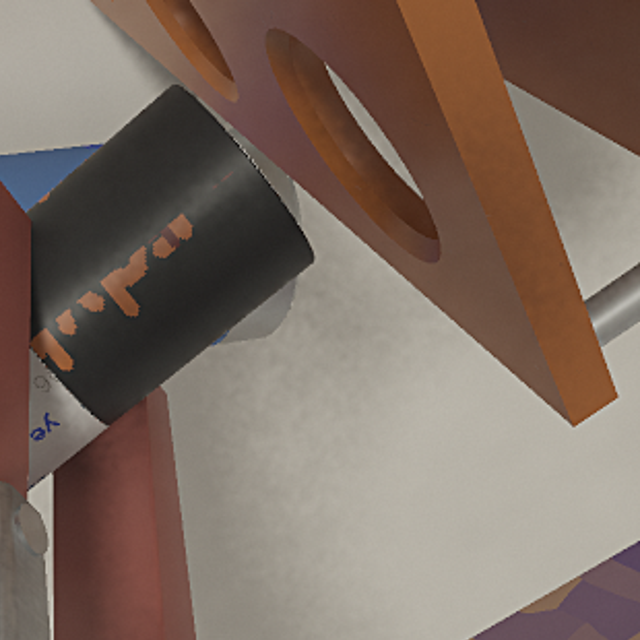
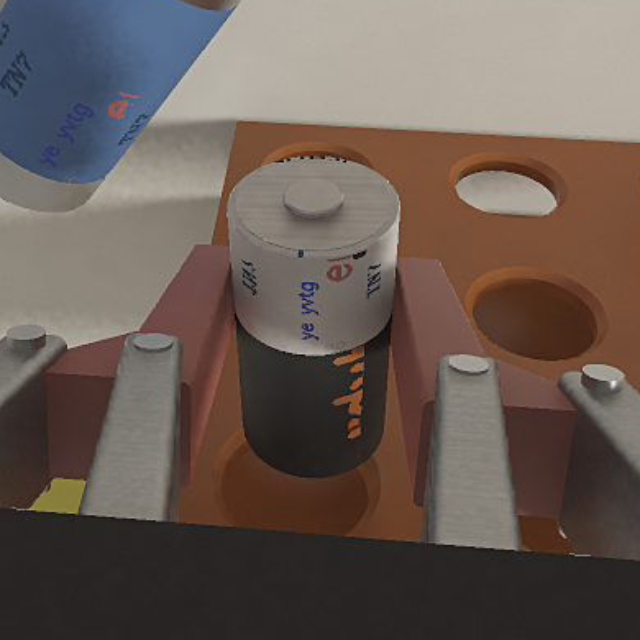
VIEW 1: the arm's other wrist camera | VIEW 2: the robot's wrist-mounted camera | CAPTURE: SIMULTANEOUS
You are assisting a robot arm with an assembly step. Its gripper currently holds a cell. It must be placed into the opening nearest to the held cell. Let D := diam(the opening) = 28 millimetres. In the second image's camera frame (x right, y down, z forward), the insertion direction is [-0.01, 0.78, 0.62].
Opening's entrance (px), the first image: (350, 148)
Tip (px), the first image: (245, 172)
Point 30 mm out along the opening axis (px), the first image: (131, 314)
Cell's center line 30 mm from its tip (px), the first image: (44, 340)
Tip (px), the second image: (313, 421)
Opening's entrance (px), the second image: (295, 477)
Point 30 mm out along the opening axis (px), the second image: (302, 364)
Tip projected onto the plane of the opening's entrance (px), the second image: (310, 457)
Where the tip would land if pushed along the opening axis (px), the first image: (319, 115)
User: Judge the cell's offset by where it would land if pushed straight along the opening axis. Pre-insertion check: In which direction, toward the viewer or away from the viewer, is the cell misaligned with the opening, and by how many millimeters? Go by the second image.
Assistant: Away from the viewer, 5.1 mm
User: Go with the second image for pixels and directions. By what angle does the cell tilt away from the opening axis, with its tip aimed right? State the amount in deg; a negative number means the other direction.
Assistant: 2.6
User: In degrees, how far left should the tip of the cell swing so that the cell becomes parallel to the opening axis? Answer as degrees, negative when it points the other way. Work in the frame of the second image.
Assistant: 2.6
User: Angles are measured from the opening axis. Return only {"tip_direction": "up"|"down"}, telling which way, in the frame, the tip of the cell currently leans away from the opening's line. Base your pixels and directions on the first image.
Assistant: {"tip_direction": "up"}
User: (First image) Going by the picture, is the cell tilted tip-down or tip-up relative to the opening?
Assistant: tip-up
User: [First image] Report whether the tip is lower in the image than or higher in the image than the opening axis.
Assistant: Higher
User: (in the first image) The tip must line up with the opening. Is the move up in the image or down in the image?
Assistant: Down
